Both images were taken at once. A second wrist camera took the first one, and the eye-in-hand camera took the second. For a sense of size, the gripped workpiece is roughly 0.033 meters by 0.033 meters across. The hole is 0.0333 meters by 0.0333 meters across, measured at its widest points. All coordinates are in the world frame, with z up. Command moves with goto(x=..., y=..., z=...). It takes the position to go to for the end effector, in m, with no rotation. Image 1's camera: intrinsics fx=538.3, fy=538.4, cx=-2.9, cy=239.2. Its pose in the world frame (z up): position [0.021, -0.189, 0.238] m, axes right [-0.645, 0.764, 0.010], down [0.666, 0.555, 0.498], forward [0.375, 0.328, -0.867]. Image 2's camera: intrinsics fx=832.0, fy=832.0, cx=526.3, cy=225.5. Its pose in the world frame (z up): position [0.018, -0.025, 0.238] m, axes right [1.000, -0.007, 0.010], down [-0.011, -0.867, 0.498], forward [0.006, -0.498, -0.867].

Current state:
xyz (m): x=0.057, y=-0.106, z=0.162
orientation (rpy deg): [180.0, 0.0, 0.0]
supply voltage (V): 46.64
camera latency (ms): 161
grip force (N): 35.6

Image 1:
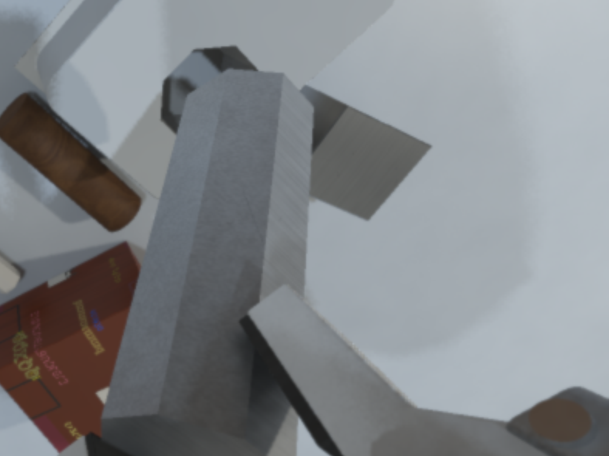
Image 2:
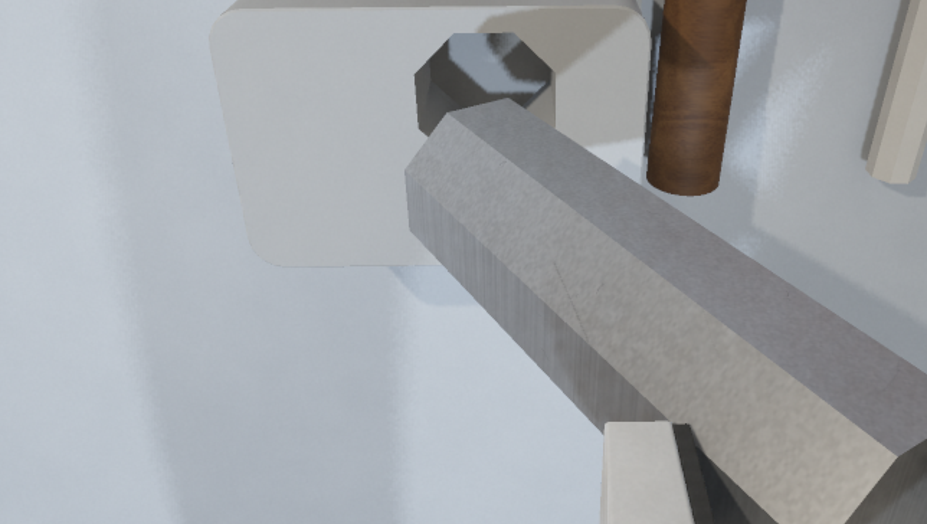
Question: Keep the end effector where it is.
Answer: goto(x=0.057, y=-0.106, z=0.162)
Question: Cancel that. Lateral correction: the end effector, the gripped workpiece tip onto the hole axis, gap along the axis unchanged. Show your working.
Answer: Now at x=0.057, y=-0.106, z=0.162
Move by x=0.000, y=0.004, z=0.000
x: 0.057 + 0.000 = 0.057
y: -0.106 + 0.004 = -0.102
z: 0.162 + 0.000 = 0.162
Answer: goto(x=0.057, y=-0.102, z=0.162)
